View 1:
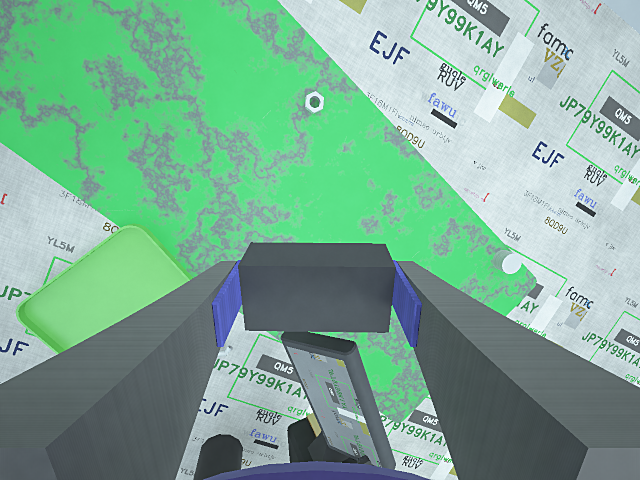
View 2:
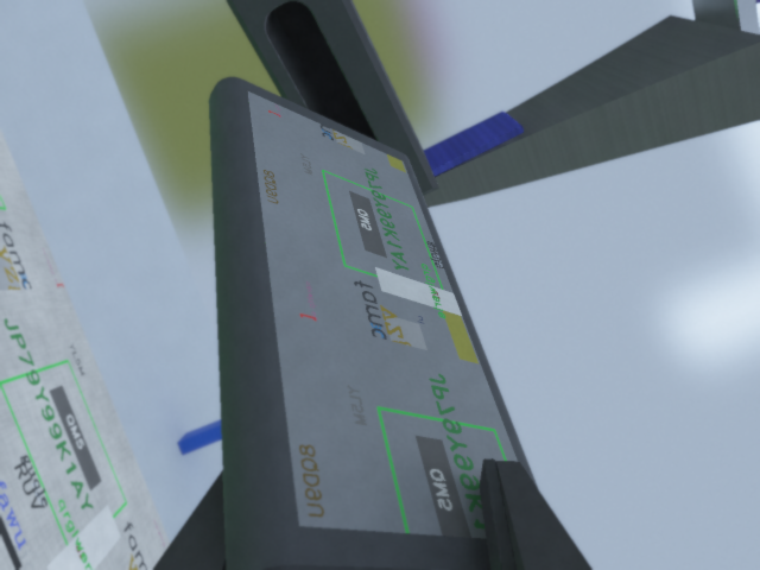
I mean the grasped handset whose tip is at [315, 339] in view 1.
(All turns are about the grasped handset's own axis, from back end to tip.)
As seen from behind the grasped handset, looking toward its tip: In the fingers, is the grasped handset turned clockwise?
yes
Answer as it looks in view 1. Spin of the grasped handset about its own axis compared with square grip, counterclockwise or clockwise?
counterclockwise
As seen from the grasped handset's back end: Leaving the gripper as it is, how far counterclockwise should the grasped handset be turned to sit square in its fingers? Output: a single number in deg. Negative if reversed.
33
